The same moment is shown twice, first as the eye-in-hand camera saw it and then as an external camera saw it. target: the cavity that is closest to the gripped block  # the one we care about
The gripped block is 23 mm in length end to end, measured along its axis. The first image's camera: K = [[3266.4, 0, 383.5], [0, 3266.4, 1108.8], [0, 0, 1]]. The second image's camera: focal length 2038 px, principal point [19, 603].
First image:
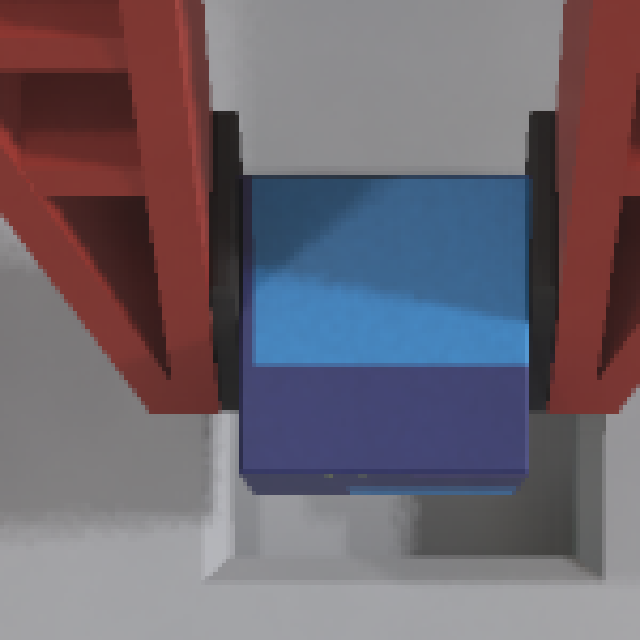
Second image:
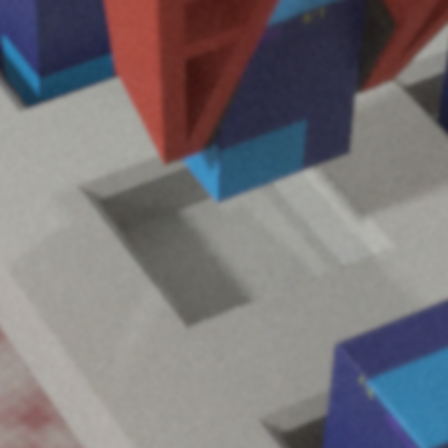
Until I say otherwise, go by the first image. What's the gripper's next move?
It's lined up and straight, so push it straight in.
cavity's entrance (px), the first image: [403, 377]
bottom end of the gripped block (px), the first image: [383, 362]
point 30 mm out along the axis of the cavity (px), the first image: [405, 333]
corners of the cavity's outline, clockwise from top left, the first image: [225, 195], [581, 195], [578, 556], [228, 556]
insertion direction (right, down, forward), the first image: [0.00, -0.13, 0.99]
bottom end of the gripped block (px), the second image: [246, 136]
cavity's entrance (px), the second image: [233, 215]
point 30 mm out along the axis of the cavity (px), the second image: [242, 13]
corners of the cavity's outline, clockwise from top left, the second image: [96, 189], [270, 125], [375, 243], [193, 313]
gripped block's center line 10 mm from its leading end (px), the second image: [250, 68]
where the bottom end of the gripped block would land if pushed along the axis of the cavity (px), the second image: [242, 211]
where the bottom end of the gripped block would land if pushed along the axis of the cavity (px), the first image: [384, 378]
